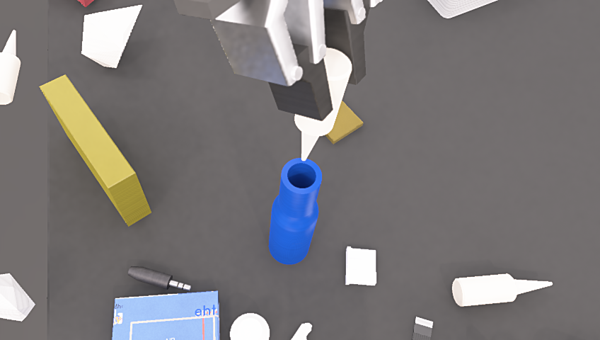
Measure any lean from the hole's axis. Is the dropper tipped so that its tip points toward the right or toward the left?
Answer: Its tip points toward the left.

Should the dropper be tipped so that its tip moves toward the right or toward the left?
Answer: Its tip should move toward the right.

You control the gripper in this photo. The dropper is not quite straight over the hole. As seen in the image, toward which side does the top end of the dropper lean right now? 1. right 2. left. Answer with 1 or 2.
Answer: 1

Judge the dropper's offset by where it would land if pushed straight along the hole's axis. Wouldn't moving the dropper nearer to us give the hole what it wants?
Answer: Yes

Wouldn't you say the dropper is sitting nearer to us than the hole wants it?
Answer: No

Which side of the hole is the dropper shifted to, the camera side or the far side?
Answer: The far side, 3.6 mm.

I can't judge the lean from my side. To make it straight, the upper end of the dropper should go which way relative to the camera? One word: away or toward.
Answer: toward

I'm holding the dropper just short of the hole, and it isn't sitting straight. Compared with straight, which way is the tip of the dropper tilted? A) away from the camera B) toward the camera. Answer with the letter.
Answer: B
